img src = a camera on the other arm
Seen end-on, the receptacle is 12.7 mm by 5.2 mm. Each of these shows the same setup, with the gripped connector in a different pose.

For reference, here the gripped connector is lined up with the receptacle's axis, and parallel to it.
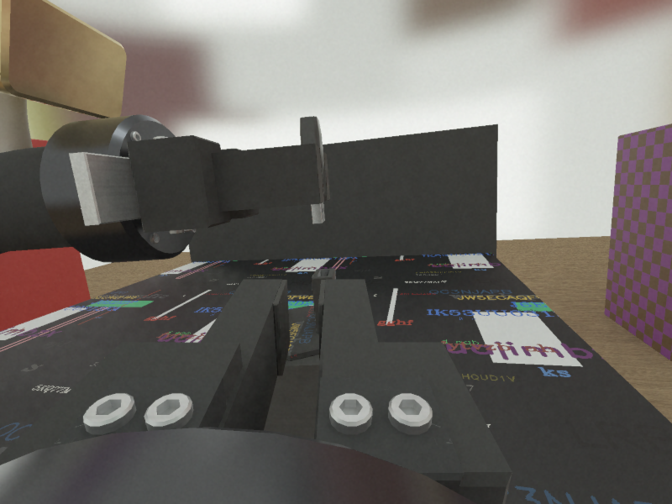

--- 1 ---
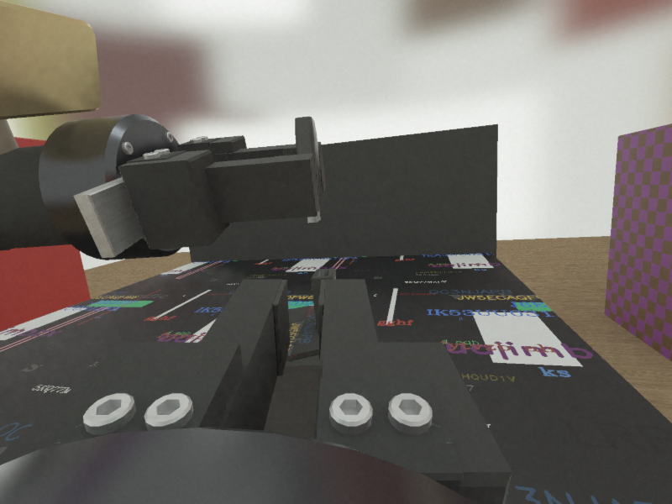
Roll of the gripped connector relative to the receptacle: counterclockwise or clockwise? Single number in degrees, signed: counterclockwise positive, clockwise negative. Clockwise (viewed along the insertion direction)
-0.4
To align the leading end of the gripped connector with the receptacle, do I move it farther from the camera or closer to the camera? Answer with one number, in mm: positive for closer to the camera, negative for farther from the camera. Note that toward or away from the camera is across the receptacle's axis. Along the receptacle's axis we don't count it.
1.8
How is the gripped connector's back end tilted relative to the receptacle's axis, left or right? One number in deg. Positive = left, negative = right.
0.0
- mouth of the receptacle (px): (323, 272)
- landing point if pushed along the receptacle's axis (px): (319, 272)
